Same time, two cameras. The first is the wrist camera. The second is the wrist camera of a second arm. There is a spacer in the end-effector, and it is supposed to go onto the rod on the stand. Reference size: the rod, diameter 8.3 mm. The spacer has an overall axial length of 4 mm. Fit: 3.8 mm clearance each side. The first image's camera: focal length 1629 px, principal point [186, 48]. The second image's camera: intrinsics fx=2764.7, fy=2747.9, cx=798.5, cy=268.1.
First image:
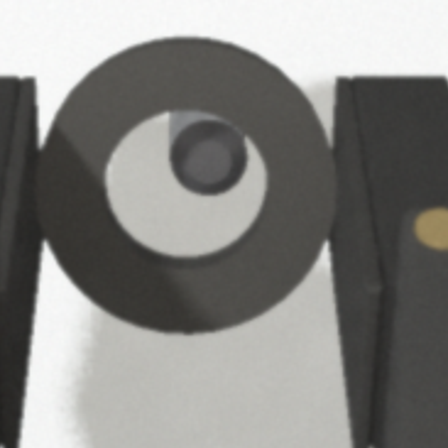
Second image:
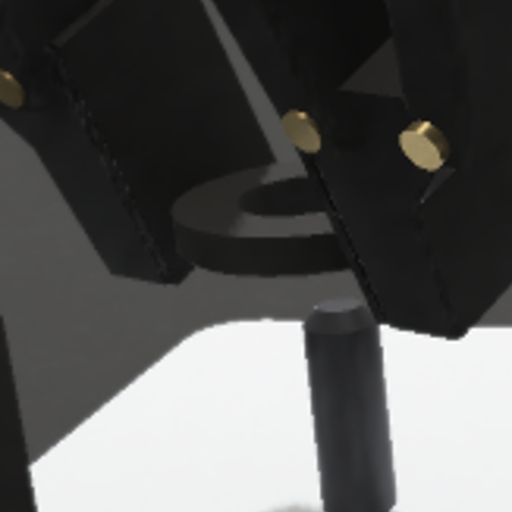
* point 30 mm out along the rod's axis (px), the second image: [310, 32]
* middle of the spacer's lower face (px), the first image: [186, 179]
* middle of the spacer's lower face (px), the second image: [315, 234]
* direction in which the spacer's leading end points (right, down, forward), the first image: [0.00, -0.18, 0.98]
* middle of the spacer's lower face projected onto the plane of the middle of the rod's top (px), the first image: [185, 161]
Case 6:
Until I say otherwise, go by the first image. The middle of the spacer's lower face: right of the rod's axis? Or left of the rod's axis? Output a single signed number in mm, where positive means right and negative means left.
-2
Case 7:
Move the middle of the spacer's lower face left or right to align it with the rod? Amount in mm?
right, 2 mm
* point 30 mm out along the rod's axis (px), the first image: [217, 246]
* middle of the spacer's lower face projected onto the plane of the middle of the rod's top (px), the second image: [322, 301]
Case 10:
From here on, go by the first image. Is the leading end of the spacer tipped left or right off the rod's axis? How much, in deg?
right, 1 deg
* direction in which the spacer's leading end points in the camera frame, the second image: [0.06, 0.95, 0.32]
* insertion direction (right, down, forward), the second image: [0.05, 0.95, 0.32]
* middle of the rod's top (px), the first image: [209, 162]
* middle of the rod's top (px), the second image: [338, 304]
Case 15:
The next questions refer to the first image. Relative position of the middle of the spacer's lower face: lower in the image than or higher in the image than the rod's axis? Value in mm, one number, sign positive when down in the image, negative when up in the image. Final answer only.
0
